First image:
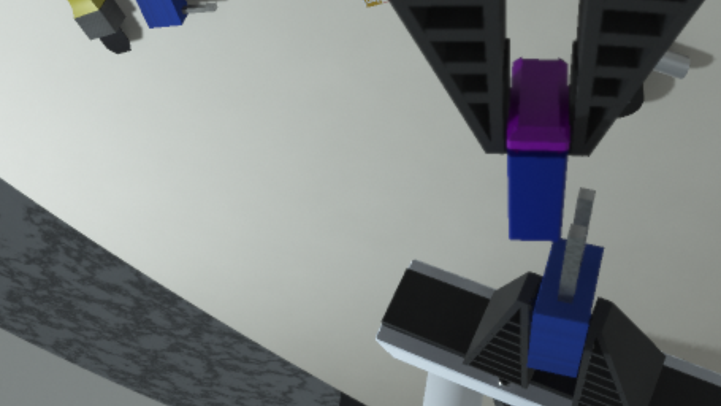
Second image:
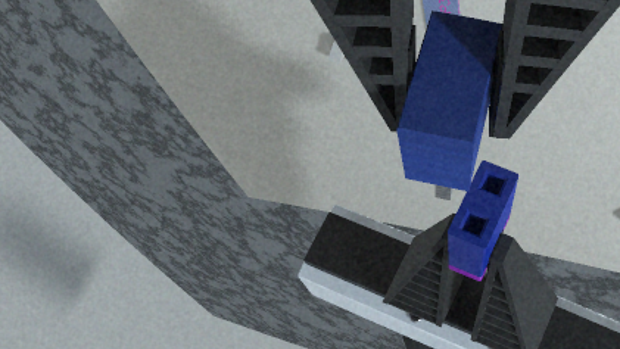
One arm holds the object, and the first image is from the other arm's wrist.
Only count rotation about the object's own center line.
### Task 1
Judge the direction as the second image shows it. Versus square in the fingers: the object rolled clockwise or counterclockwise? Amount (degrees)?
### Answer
clockwise, 10°

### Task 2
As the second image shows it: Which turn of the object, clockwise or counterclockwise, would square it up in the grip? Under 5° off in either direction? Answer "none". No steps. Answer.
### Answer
counterclockwise
